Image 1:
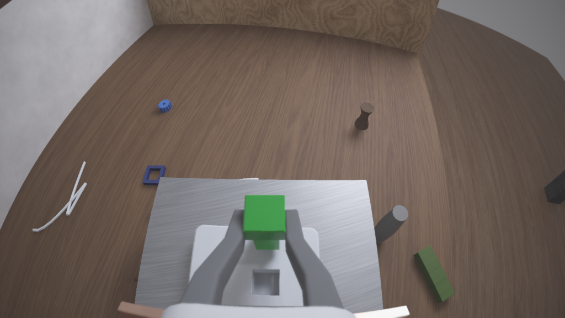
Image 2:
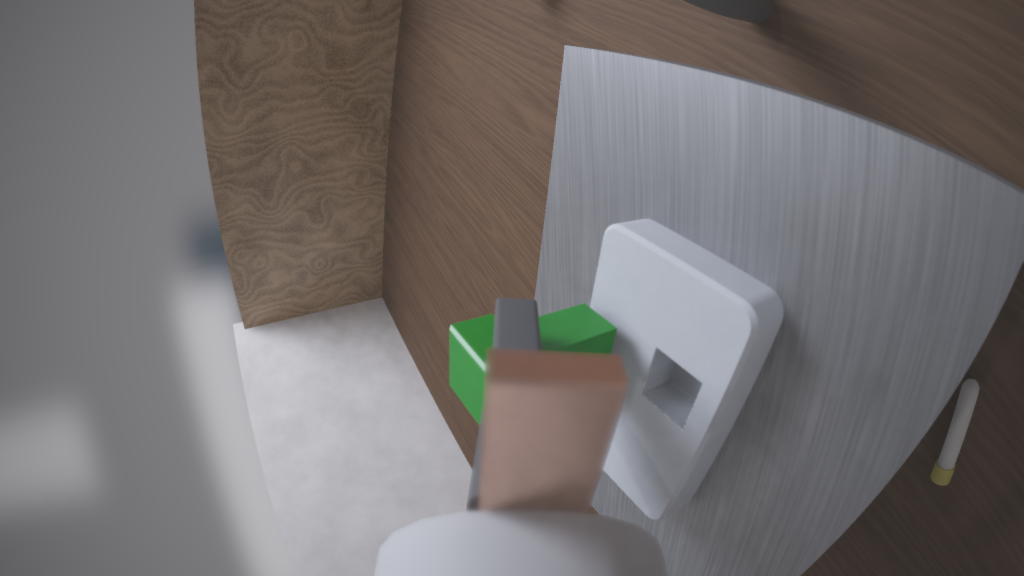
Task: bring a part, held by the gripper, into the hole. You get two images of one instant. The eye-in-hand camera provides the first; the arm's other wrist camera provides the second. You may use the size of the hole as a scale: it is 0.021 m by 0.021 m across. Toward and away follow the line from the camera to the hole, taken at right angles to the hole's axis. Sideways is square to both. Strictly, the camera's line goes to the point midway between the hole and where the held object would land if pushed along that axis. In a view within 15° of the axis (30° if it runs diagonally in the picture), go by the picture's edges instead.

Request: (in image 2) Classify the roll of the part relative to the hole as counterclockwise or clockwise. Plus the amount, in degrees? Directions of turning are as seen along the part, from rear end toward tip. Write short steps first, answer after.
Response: Across its tip, its midline runs from [594, 352] to [602, 316]
Matched to the hole, that would run from [594, 352] to [602, 317]
So it's rolled about 1° counterclockwise
Answer: 1° counterclockwise
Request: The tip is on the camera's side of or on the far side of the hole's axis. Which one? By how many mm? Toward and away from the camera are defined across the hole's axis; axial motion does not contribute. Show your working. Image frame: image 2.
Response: Tip at [598, 335], hole at [669, 389]
Gap along the axis ≈ 3.5 mm
Pushed straight in, it lands at [605, 332]
Its miss has a component of 38.3 px away from the camera
Scale that way ≈ 1.82 px/mm
Offset = 38.3 / 1.82 = 21.0 mm
Answer: 21.0 mm to the far side
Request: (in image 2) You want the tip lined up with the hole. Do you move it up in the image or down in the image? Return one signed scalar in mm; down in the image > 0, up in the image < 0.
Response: 27.9
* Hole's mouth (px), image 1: [265, 282]
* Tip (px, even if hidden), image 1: [268, 239]
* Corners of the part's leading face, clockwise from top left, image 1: [258, 229], [278, 229], [278, 248], [257, 248]
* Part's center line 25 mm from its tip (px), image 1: [266, 229]
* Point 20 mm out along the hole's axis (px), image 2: [628, 410]
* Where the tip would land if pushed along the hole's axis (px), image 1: [268, 240]
